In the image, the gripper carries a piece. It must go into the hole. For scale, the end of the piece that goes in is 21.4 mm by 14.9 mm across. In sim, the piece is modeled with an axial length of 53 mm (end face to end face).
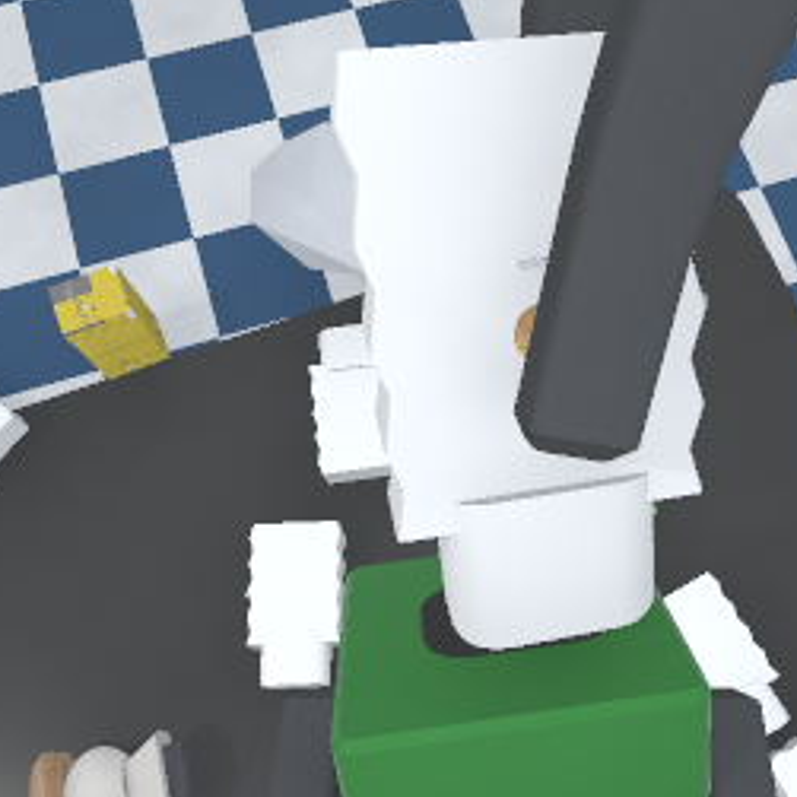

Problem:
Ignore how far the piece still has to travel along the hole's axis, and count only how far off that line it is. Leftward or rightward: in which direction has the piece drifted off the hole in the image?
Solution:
Rightward
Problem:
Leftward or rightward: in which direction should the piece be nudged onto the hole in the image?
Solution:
Leftward
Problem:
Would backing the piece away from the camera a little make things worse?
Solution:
No
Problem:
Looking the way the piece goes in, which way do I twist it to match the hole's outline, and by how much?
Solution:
Clockwise, 5°
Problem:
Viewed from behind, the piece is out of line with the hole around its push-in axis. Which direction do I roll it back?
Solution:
Clockwise
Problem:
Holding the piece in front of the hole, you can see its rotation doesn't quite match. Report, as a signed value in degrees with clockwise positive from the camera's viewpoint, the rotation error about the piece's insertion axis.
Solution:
-5 degrees
